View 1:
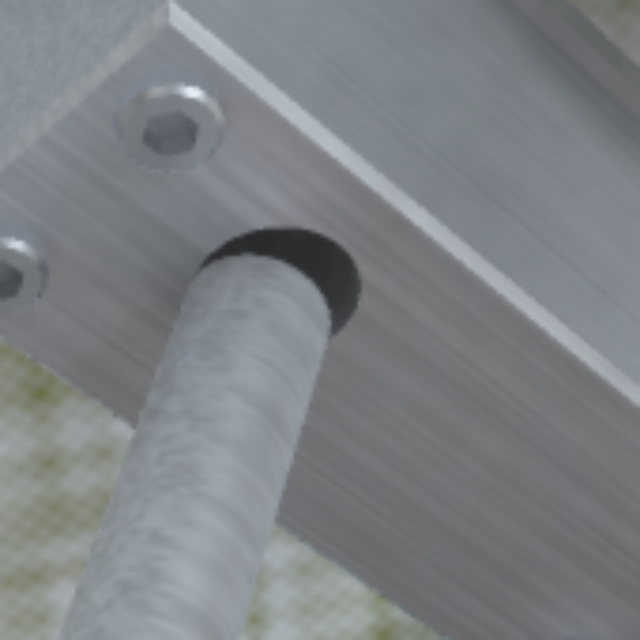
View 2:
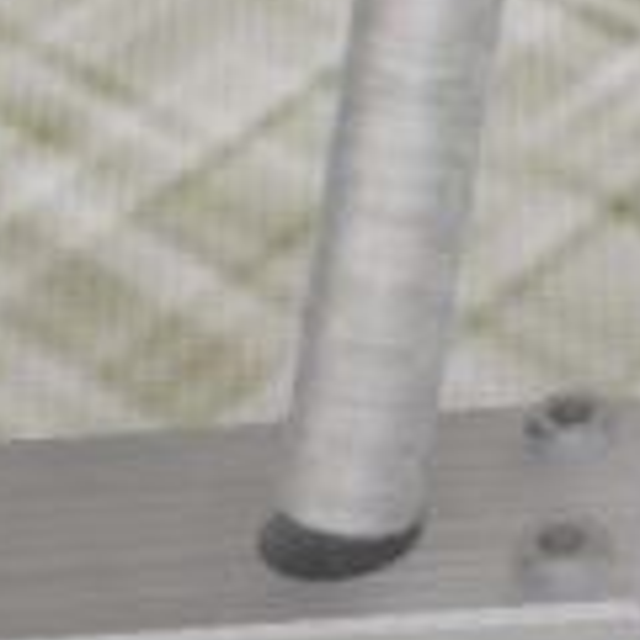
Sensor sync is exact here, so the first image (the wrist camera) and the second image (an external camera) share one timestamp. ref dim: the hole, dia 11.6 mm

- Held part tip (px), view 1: x=256, y=316
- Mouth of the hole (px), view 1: x=275, y=294
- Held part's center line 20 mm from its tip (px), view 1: x=191, y=512
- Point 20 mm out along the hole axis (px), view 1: x=302, y=509
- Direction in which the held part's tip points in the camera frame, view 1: [0.25, -0.69, 0.68]
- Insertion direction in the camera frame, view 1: [-0.03, -0.76, 0.65]
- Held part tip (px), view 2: x=347, y=503
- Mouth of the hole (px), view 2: x=340, y=533
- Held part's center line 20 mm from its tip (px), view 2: x=390, y=242
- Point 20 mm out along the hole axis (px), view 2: x=304, y=288
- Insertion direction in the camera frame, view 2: [0.06, 0.89, 0.45]
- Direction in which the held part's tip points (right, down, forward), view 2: [-0.19, 0.94, 0.30]
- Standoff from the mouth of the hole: 1.6 mm
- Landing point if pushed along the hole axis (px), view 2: x=350, y=522
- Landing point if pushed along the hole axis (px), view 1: x=254, y=300
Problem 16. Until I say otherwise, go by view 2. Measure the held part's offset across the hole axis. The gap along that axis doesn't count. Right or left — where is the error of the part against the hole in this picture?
Right
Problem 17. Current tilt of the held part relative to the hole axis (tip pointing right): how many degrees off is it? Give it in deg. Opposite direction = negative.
-16
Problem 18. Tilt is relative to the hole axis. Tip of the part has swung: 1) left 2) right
1
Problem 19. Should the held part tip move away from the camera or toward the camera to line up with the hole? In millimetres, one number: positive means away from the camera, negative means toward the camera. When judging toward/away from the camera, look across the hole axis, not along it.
-1.2
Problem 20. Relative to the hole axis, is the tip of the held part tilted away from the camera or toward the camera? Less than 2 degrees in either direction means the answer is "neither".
Toward
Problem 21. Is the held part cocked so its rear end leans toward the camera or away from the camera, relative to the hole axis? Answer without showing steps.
Away
